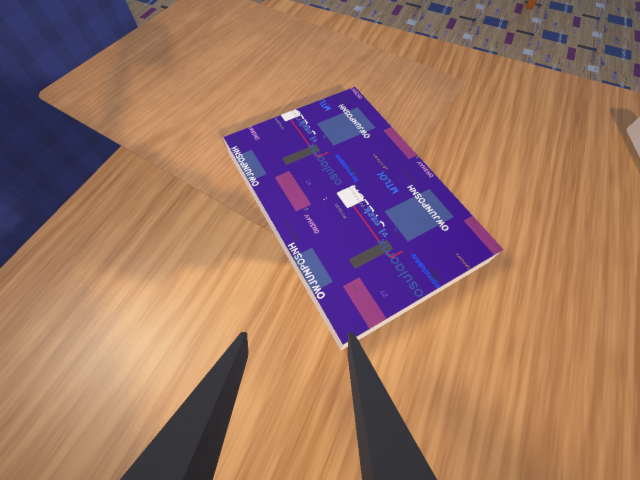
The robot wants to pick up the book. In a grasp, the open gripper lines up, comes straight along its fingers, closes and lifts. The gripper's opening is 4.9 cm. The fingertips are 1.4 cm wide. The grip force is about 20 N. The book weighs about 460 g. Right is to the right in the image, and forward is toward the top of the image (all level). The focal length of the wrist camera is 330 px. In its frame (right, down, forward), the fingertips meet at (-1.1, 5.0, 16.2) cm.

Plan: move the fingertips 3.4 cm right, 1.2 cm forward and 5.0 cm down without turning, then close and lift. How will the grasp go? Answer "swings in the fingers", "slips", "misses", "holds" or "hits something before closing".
slips

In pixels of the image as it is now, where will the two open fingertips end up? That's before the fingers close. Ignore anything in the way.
(317, 337) and (393, 337)

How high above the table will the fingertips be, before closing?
1.5 cm
